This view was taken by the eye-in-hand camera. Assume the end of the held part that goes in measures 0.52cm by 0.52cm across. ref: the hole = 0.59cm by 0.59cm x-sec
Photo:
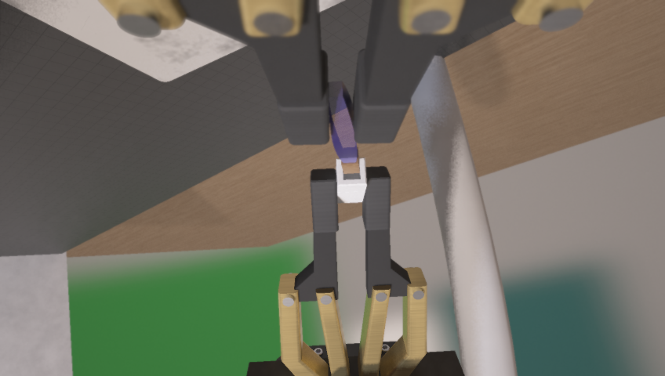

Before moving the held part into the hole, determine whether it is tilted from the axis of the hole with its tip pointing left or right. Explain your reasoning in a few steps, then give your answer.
Tip at [351, 165]
50 mm back along its center line: [336, 91]
If it were straight, that would be at [361, 86]
The difference has a component of 24.6 px left
At about 4.81 px/mm, that's 24.6 / 4.81 = 5.1 mm
Its back end leans asin(5.1 / 50) = 6° that way, so its tip points right
Final answer: right
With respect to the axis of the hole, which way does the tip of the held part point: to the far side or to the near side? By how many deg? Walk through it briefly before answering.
Tip at [351, 165]
50 mm back along its center line: [336, 91]
If it were straight, that would be at [361, 86]
The difference has a component of 7.1 px to the near side
At about 4.29 px/mm, that's 7.1 / 4.29 = 1.7 mm
Its back end leans asin(1.7 / 50) = 2° that way, so its tip points to the far side
Final answer: 2 deg to the far side
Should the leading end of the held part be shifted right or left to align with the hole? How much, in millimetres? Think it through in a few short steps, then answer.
Tip at [351, 165], hole at [351, 171]
Gap along the axis ≈ 5.8 mm
Pushed straight in, it lands at [350, 171]
Its miss has a component of 0.6 px left
Scale that way ≈ 2.96 px/mm
Offset = 0.6 / 2.96 = 0.2 mm
Final answer: 0.2 mm right
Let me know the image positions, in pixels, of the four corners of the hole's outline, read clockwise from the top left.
[342, 163], [359, 162], [360, 179], [343, 180]
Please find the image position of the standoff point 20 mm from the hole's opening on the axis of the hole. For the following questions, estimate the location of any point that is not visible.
[354, 149]
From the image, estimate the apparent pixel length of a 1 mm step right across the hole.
3.0
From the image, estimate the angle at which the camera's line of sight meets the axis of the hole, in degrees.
19
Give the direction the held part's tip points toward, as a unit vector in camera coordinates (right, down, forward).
[0.09, 0.26, 0.96]
